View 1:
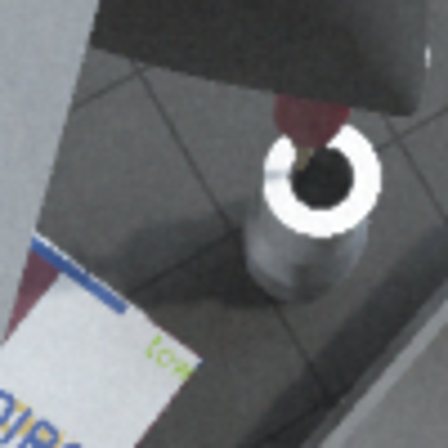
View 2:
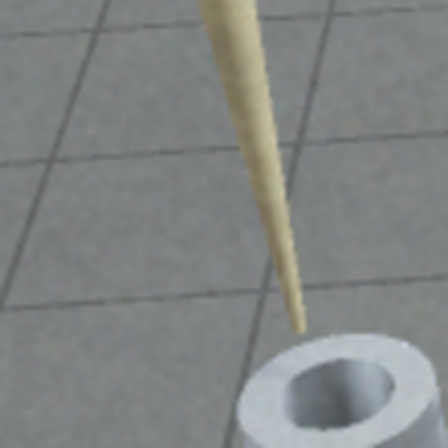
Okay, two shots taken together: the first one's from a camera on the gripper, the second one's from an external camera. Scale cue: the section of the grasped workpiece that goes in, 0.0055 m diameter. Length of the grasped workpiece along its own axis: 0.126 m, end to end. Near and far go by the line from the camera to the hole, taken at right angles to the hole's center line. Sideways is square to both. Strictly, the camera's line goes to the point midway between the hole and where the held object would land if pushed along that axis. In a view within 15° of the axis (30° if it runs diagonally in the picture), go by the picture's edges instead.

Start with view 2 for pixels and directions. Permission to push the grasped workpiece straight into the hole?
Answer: Not yet. Move the grasped workpiece 1.9 mm to the right and 2.9 mm nearer to the camera. Then guide it straight in.
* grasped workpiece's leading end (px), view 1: [299, 167]
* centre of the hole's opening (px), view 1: [321, 177]
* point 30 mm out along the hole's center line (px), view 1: [331, 147]
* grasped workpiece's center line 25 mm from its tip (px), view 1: [304, 141]
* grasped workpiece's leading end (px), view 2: [299, 329]
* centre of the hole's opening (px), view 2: [336, 394]
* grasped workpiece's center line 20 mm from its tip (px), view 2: [257, 140]
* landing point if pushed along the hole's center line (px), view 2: [310, 379]
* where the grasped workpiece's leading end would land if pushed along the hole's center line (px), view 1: [298, 172]

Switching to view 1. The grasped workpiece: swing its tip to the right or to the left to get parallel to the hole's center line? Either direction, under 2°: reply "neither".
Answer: neither
